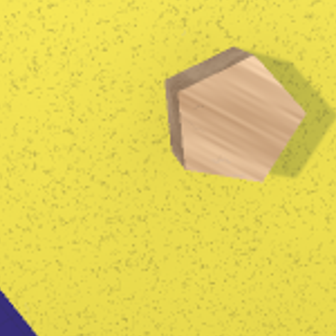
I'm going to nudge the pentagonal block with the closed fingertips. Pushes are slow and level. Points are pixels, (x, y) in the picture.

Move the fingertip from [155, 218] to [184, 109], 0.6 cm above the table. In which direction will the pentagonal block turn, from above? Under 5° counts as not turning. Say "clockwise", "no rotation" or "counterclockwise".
clockwise
